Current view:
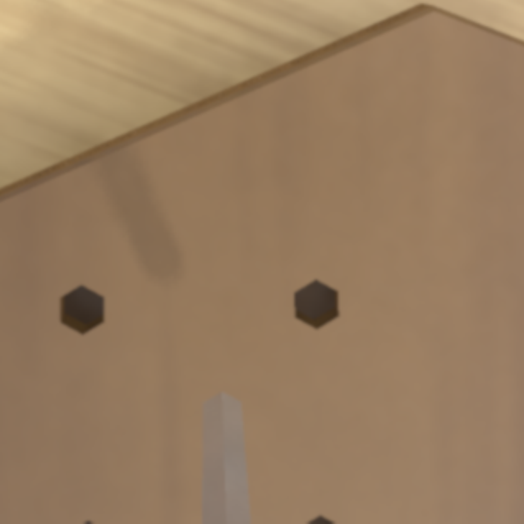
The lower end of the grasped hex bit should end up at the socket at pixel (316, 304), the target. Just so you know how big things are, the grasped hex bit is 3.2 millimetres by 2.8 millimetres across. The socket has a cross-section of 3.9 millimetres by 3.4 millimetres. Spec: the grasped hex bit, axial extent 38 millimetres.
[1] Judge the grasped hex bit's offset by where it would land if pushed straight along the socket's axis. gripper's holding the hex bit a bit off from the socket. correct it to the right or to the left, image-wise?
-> to the right

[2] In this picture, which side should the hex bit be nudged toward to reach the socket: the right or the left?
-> It should be nudged toward the right.

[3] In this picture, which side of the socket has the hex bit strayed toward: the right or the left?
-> It has strayed toward the left.

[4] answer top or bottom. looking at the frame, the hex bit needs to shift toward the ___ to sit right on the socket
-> top

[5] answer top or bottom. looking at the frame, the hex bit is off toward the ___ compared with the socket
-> bottom
